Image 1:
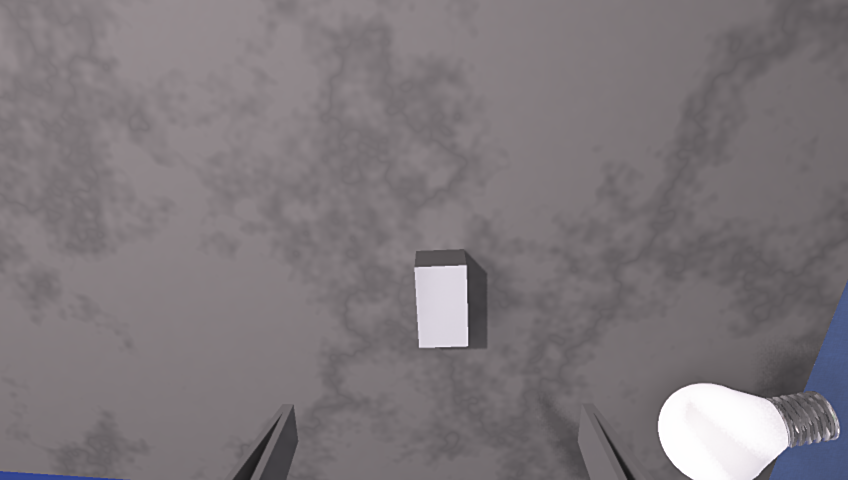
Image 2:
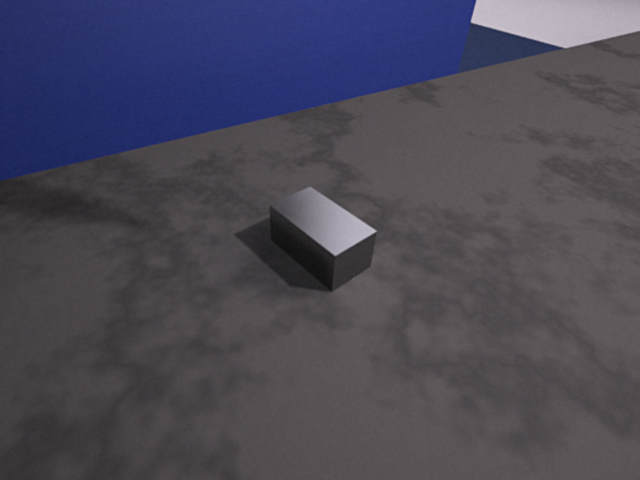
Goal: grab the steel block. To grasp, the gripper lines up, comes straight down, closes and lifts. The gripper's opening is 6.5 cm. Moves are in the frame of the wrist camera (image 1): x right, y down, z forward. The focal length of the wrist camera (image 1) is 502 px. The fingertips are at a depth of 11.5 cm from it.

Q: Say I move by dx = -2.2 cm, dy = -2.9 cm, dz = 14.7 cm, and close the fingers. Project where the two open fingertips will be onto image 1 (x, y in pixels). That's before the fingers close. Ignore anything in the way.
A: (326, 264) and (450, 264)

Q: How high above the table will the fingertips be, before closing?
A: 0.7 cm

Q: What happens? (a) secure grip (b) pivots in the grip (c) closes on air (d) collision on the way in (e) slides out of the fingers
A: d

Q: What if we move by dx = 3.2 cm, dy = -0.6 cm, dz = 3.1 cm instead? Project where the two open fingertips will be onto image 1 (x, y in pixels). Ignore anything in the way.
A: (433, 362) and (657, 361)

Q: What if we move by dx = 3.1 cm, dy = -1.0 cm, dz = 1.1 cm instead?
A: (429, 368) and (689, 368)
